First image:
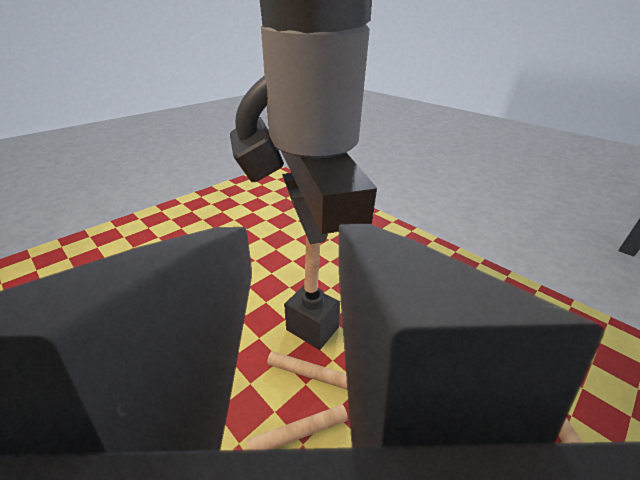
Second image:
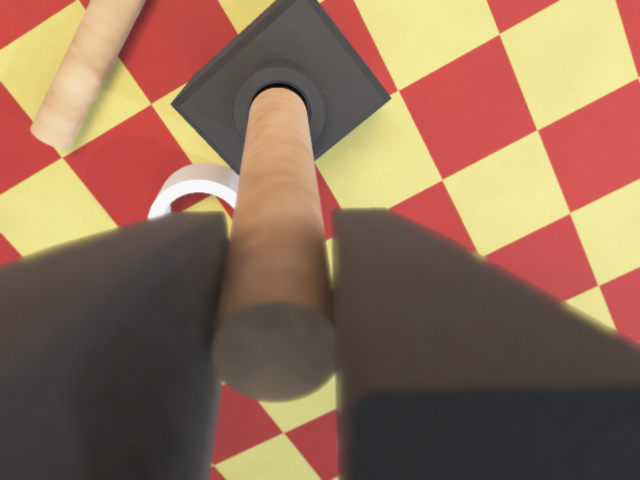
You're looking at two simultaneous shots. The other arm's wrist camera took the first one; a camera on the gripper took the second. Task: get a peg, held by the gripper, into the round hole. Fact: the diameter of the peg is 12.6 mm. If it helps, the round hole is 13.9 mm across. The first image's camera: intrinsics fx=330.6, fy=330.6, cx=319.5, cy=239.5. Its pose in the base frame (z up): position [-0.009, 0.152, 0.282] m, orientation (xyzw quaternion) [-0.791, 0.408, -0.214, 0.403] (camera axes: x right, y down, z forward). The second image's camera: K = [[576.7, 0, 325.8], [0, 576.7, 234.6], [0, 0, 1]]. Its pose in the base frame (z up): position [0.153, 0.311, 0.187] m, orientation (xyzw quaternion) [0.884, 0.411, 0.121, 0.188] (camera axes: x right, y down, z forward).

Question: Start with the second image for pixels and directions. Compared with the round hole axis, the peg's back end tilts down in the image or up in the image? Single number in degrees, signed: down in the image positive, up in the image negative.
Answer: +3

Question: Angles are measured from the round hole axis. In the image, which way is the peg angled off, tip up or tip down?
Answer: Tip up

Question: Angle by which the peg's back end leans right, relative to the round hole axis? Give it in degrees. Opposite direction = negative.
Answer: +1

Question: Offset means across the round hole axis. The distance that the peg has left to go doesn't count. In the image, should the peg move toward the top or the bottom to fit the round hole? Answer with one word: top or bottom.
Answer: bottom

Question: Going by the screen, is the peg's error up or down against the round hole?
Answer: The error is up on the screen.
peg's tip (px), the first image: (311, 287)
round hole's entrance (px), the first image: (312, 294)
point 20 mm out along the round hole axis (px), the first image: (312, 278)
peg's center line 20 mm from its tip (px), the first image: (311, 271)
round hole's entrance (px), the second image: (278, 113)
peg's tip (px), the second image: (278, 116)
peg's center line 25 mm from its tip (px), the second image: (278, 156)
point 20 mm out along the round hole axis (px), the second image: (277, 137)
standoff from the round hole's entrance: 9 mm
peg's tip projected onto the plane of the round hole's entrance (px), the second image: (278, 107)
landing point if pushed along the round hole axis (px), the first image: (311, 294)
